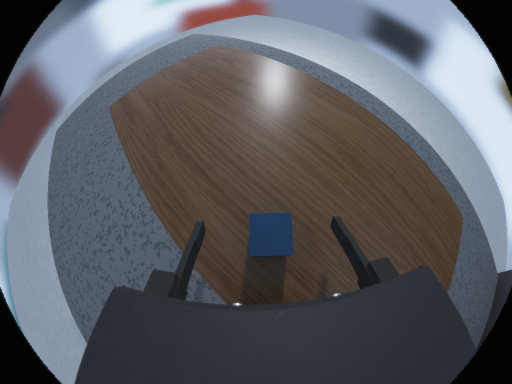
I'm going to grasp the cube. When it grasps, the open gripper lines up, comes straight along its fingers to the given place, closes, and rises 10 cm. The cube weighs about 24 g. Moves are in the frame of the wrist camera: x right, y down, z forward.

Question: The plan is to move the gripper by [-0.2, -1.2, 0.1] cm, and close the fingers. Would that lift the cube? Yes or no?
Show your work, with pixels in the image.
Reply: Open fingertips: [201, 209] and [328, 206]
Their height above the table: 2.7 cm
Way in: clear.
The fingers overlap it by 1.1 cm from their tips.
Width at the pads: 2.9 cm
Once gripped, the pads press on it head-on.
Weight: about 24 g
Center of mass: [269, 237]
The pads can hold that.
Answer: Yes

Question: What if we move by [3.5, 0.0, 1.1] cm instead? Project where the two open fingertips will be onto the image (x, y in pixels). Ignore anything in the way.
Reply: [251, 224] and [359, 217]

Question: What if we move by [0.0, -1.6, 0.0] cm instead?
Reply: [204, 204] and [332, 200]
